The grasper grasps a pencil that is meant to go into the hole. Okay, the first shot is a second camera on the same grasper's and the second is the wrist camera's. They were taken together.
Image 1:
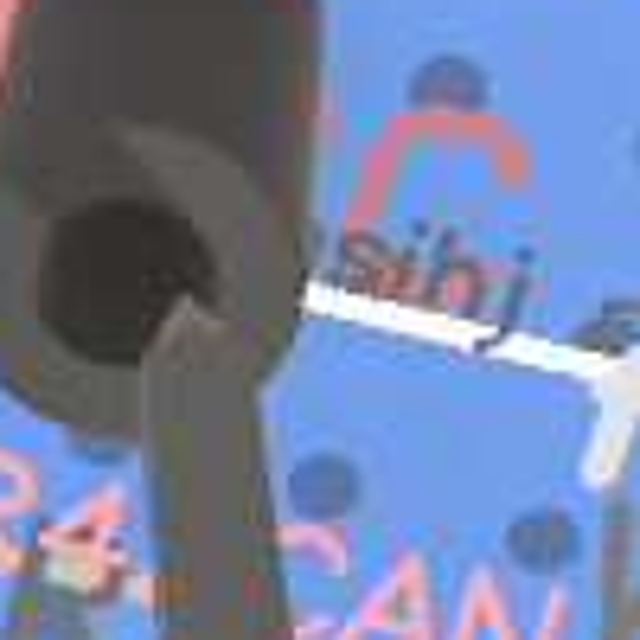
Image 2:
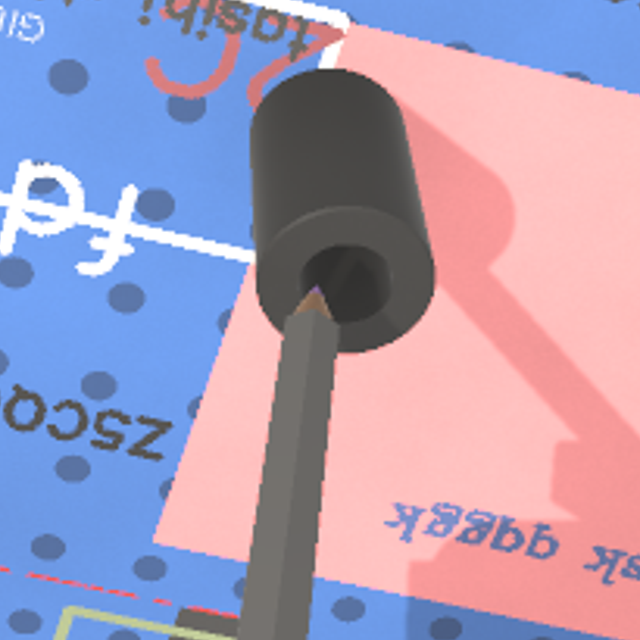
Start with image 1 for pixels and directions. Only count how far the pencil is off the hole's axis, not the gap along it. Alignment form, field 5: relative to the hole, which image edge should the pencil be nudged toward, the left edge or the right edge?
Left edge

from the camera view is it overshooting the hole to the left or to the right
to the right

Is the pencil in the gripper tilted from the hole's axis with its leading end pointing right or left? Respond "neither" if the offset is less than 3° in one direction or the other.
Left

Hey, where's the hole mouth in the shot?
(125, 284)

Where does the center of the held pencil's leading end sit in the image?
(185, 299)

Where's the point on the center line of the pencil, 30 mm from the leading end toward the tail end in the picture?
(218, 585)

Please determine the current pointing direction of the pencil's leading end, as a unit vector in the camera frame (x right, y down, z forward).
[-0.14, -0.29, 0.95]

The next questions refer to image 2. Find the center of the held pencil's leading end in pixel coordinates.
(316, 288)

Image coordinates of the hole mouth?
(346, 284)

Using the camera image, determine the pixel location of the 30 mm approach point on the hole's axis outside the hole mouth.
(366, 445)

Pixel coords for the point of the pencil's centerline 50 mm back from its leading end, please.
(277, 588)

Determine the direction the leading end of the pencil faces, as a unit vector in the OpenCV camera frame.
[0.13, -0.43, 0.89]

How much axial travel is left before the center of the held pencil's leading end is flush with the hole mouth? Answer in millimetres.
1.4 mm

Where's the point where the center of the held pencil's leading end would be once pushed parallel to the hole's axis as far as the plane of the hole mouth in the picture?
(315, 282)

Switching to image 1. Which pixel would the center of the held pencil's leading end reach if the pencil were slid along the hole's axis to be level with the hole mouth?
(186, 288)
